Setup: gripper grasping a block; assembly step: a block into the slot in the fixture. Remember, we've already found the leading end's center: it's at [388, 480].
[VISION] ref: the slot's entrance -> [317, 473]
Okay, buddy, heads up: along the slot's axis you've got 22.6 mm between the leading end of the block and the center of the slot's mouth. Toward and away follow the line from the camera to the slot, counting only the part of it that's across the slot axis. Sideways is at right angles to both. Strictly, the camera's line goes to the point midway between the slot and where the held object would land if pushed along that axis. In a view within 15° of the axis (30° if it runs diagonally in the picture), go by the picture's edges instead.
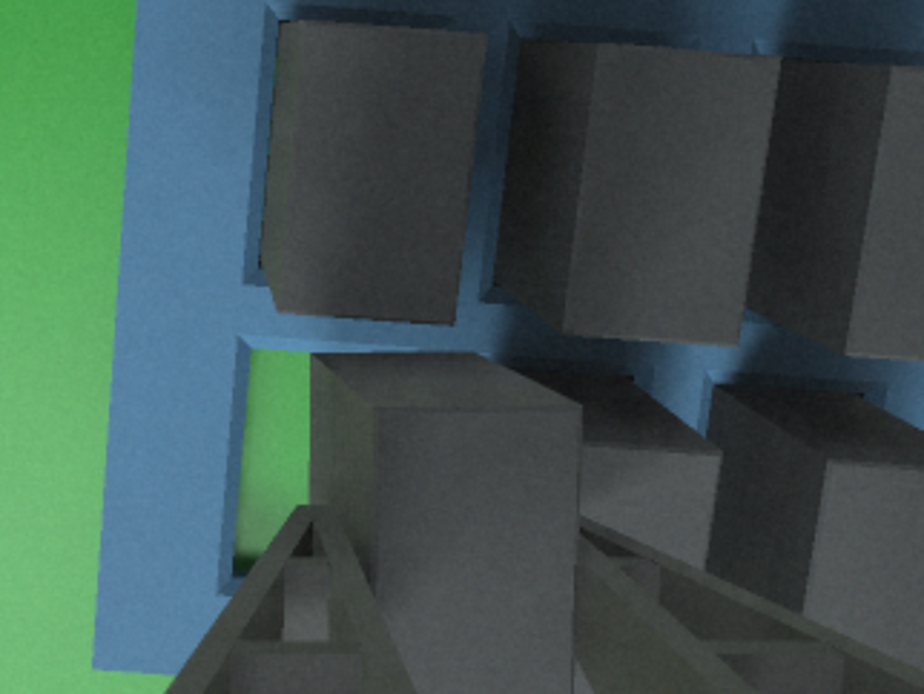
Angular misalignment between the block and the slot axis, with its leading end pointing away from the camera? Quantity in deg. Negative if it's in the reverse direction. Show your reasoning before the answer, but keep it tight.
Leading end at [388, 480]
30 mm back along its center line: [442, 538]
If it were straight, that would be at [424, 560]
The difference has a component of 14.4 px nearer to the camera
At about 9.52 px/mm, that's 14.4 / 9.52 = 1.5 mm
Its rear end leans asin(1.5 / 30) = 3° that way, so its leading end points further from the camera
Answer: 3
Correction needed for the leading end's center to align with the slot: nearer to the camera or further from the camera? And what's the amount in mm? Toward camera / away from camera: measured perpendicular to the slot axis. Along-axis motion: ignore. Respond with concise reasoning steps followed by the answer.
Leading end at [388, 480], slot at [317, 473]
Gap along the axis ≈ 22.6 mm
Pushed straight in, it lands at [368, 435]
Its miss has a component of 18.7 px nearer to the camera
Scale that way ≈ 7.31 px/mm
Offset = 18.7 / 7.31 = 2.6 mm
Answer: further, 2.6 mm
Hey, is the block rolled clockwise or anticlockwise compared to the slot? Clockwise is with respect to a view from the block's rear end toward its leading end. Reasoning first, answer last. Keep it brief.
Across its leading end, its midline runs from [312, 481] to [464, 479]
Matched to the slot, that would run from [312, 476] to [464, 485]
So it's rolled about 4° anticlockwise
Answer: anticlockwise
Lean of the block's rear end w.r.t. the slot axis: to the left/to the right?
right
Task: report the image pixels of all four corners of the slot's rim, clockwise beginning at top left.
[251, 350], [405, 362], [380, 593], [231, 582]
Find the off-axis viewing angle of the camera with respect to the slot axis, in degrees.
16°
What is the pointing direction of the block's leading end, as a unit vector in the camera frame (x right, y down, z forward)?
[-0.05, -0.13, 0.99]
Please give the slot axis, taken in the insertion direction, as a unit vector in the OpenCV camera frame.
[0.01, -0.21, 0.98]
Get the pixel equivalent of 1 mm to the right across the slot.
7.6
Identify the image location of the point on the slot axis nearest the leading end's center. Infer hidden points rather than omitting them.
[331, 523]
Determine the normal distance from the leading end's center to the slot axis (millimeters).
8.5 mm
